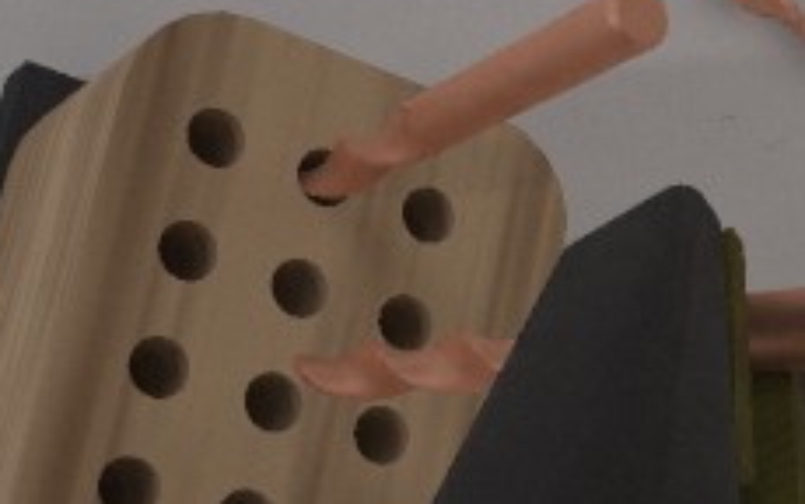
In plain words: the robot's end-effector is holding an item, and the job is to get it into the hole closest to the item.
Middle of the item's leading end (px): x=315, y=374
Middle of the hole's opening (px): x=273, y=402
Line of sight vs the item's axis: 30°
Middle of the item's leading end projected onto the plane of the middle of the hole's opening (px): x=258, y=394
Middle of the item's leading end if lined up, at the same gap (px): x=330, y=383
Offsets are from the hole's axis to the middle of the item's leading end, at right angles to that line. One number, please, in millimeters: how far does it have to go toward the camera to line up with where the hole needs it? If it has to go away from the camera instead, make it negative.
-0.9 mm
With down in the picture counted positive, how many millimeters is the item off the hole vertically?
-0.9 mm
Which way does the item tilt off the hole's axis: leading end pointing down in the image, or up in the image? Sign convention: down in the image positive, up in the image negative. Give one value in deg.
-7
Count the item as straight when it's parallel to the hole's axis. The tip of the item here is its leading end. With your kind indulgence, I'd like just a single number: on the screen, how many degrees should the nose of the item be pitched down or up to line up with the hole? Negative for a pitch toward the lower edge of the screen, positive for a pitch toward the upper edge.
-7°
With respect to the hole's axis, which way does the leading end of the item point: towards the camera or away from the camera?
Towards
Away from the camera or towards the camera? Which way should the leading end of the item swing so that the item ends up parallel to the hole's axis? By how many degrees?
Away, 4°
